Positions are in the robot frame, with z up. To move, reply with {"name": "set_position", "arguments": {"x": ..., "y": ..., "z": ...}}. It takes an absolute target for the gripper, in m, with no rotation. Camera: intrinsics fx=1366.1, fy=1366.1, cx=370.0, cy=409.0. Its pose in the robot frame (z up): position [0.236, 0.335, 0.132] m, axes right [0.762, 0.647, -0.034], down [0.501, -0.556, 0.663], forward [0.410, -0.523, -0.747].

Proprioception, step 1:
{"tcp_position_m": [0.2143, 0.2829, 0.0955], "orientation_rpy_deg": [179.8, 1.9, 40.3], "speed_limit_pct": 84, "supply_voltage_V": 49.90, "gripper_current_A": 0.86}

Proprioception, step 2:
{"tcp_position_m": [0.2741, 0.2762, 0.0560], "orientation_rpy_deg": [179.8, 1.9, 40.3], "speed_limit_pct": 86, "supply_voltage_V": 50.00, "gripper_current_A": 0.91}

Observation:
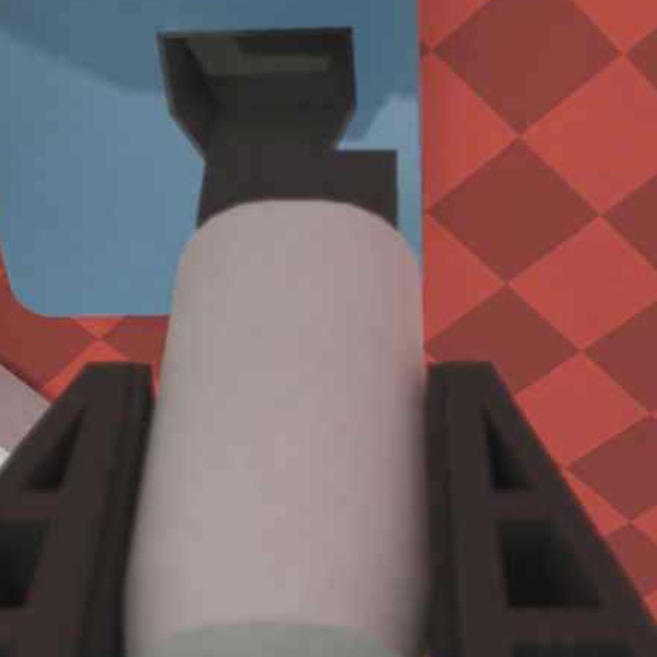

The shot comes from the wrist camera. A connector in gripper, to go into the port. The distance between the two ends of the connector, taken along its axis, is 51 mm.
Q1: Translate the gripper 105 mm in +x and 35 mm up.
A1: {"name": "set_position", "arguments": {"x": 0.3791, "y": 0.2762, "z": 0.0910}}
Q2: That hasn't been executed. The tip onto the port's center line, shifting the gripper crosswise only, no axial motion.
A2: {"name": "set_position", "arguments": {"x": 0.2685, "y": 0.2750, "z": 0.0560}}
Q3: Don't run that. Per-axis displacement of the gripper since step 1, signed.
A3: [0.0598, -0.0067, -0.0395]
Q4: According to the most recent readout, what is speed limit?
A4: 86%
